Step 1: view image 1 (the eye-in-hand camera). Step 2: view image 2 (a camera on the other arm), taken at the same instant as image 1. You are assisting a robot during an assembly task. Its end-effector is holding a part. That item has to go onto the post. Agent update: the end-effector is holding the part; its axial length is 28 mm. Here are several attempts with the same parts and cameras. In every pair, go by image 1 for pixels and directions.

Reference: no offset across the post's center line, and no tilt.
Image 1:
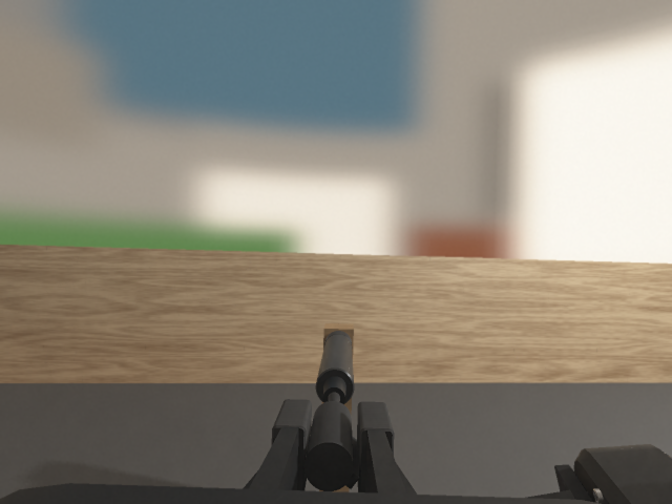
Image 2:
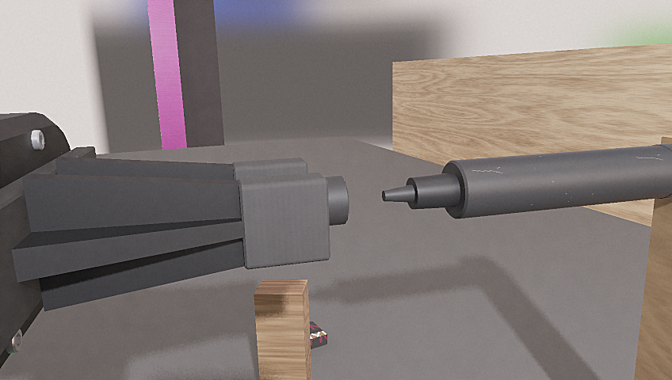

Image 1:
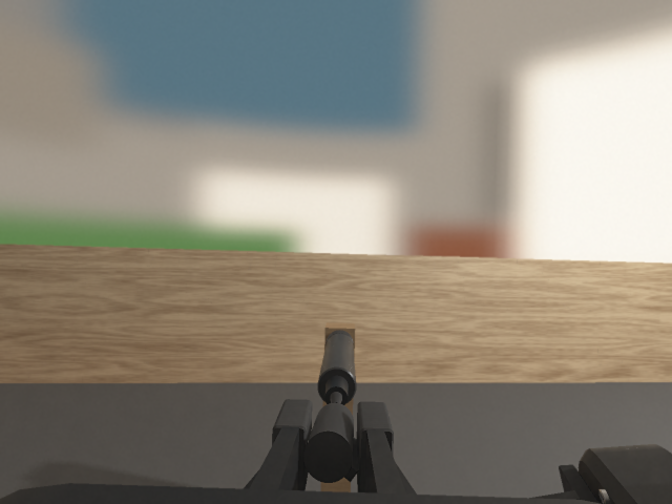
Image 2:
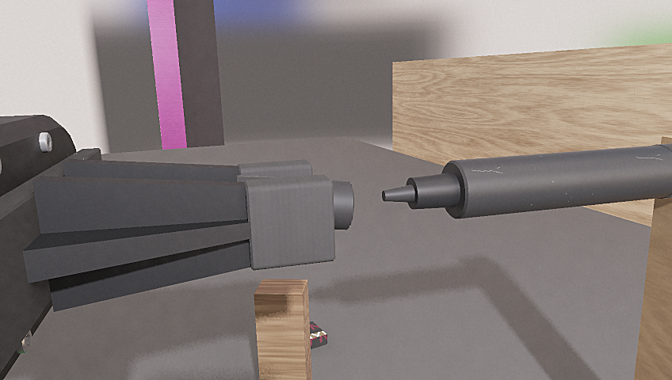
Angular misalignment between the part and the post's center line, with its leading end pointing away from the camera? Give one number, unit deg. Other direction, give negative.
7

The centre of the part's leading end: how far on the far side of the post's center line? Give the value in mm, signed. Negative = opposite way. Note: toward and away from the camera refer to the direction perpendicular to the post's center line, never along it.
1.6

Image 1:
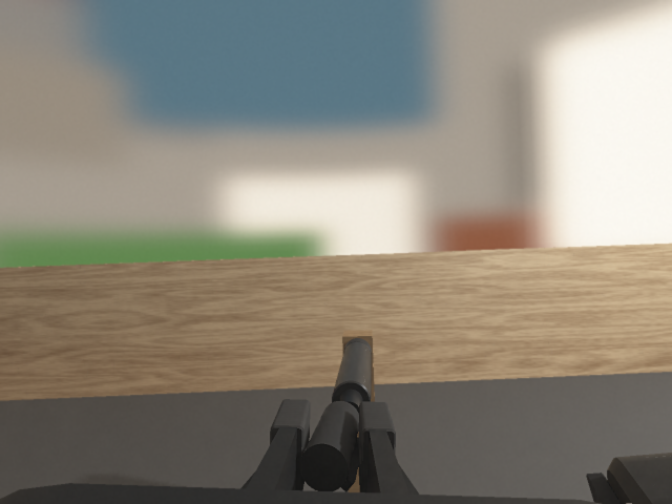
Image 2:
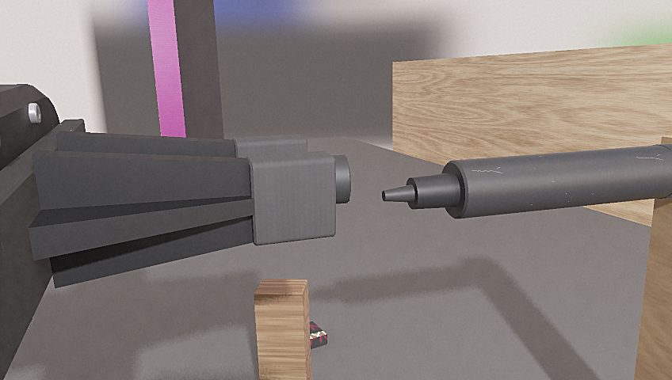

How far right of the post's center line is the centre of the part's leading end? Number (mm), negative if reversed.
-2.5

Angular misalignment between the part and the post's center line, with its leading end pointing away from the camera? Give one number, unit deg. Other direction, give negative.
-1

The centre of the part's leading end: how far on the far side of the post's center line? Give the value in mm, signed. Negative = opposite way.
-4.7

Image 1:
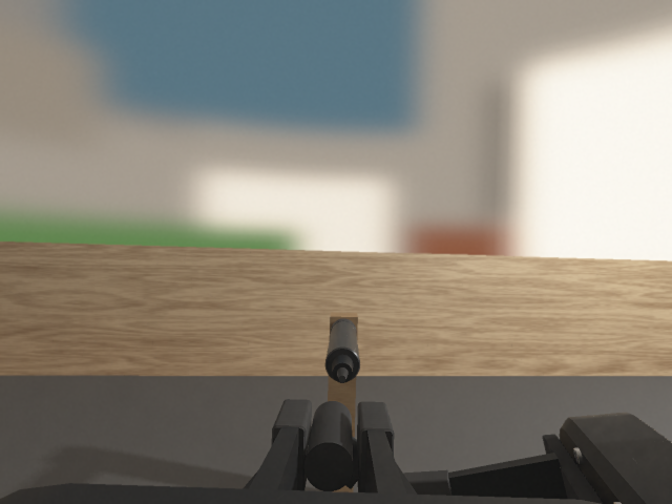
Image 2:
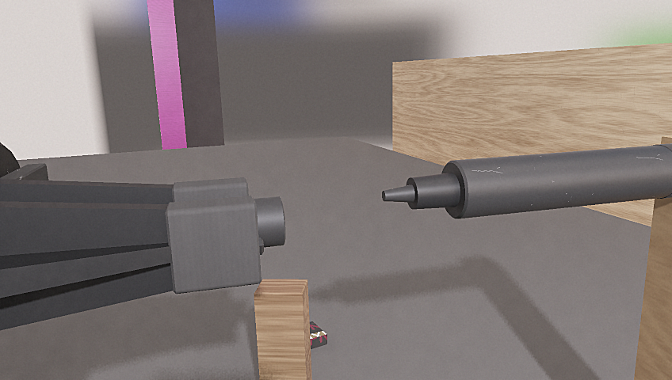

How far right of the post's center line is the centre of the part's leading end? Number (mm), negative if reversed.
-2.8

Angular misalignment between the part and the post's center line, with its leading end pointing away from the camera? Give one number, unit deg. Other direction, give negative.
0

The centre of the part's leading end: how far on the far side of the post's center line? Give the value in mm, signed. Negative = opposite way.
5.0

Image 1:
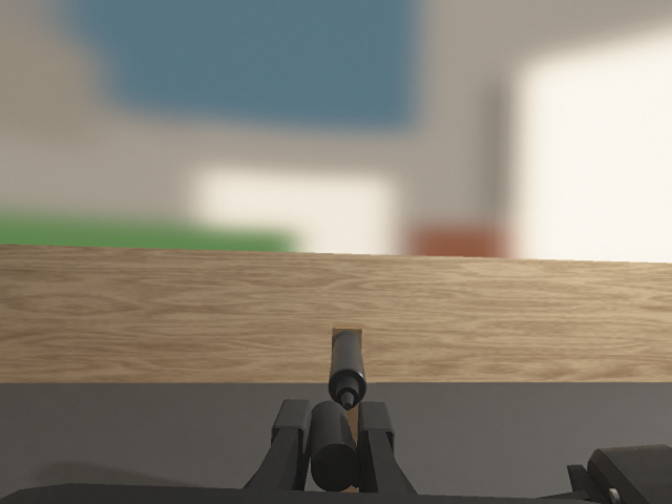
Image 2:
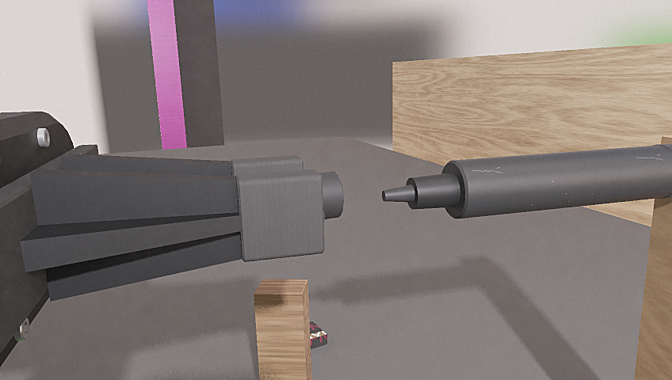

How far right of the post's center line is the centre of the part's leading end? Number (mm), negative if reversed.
-6.6

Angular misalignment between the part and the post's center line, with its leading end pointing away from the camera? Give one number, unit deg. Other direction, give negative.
0
